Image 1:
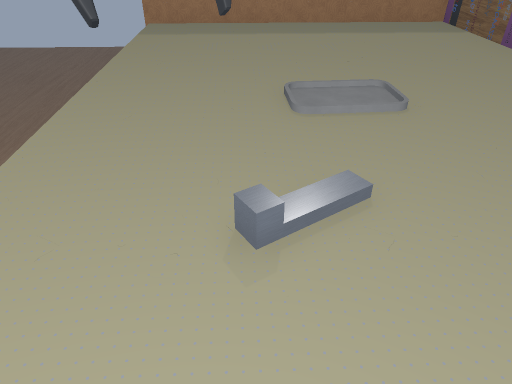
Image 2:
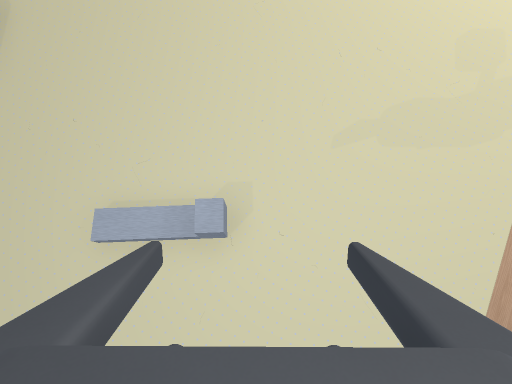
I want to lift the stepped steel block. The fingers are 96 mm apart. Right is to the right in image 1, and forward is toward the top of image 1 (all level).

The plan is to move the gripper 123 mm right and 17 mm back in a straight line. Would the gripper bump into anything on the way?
No.
